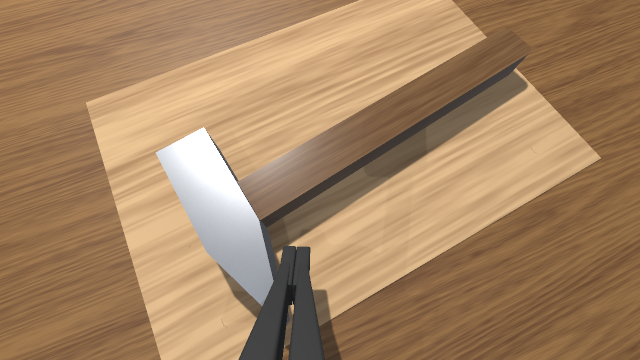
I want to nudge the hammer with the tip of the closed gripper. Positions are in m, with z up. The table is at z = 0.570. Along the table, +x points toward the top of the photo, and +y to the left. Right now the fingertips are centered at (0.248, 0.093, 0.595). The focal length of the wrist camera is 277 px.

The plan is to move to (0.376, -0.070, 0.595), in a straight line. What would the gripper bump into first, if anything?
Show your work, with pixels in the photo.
Path of the gripper's tip: (296, 256) to (531, 70)
Height above the table: 0.025 m to 0.025 m
Nothing is in the way.
Answer: Nothing
